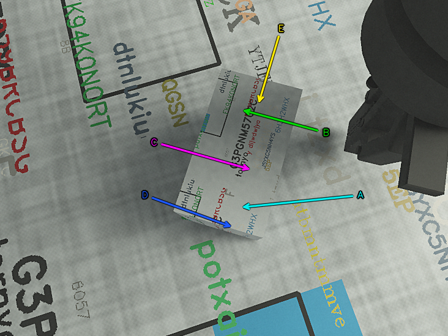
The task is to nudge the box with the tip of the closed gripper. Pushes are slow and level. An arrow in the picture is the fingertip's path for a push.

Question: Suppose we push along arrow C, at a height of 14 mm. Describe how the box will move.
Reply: It slides along with almost no turn.
